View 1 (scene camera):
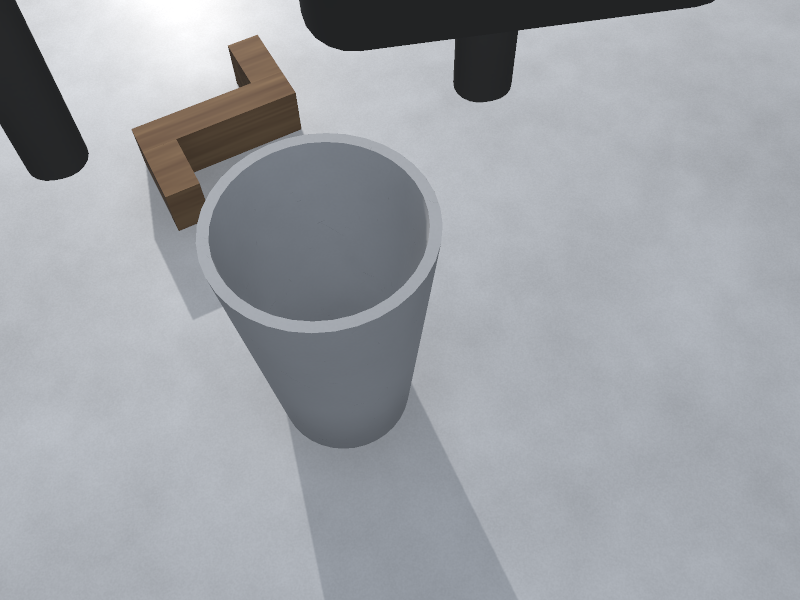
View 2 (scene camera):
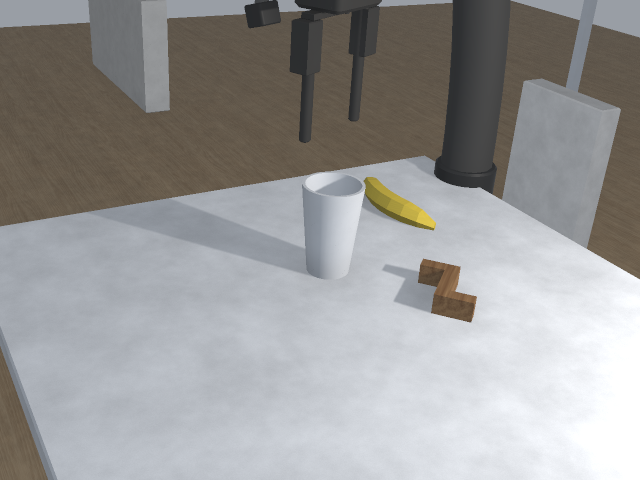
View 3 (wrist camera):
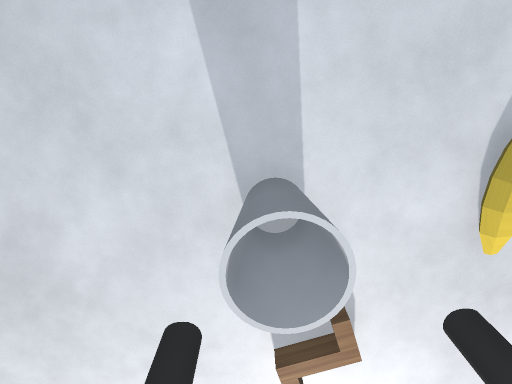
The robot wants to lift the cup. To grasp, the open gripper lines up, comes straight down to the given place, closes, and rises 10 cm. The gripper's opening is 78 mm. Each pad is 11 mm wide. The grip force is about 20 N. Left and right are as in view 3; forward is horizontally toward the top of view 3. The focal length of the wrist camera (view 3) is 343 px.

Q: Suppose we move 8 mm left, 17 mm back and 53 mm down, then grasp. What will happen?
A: The fingers miss it, and close on air.

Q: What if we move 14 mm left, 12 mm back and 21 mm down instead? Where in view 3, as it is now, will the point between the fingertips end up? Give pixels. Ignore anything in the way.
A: (273, 317)

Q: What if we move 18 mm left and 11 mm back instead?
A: (266, 354)

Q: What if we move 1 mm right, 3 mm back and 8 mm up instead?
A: (329, 351)
